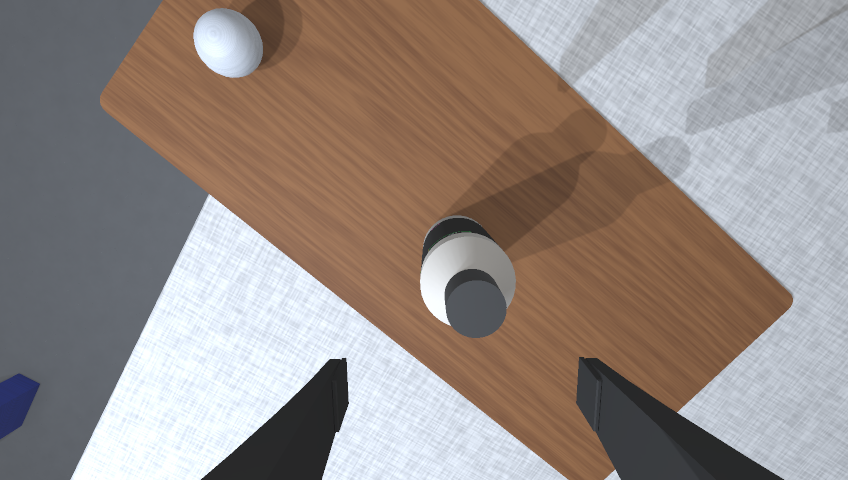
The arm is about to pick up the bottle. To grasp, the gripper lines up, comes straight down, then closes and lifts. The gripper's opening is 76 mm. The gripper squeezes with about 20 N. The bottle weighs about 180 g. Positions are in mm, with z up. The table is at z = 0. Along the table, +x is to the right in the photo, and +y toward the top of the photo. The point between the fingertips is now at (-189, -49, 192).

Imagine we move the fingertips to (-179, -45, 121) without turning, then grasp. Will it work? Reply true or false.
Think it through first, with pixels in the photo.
Open fingertips: (396, 299) and (547, 298)
Their height above the table: 121 mm
Way in: clear.
The fingers overlap it by 18 mm from their tips.
Width at the pads: 27 mm
Once gripped, the pads press on it head-on.
Weight: about 180 g
Center of mass: (462, 266), 2 mm horizontally from the middle of where it's gripped
The pads can hold that.
Answer: true

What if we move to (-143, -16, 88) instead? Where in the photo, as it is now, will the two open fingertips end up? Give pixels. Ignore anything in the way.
(462, 233) and (596, 231)

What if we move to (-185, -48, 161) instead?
(373, 340) and (559, 339)
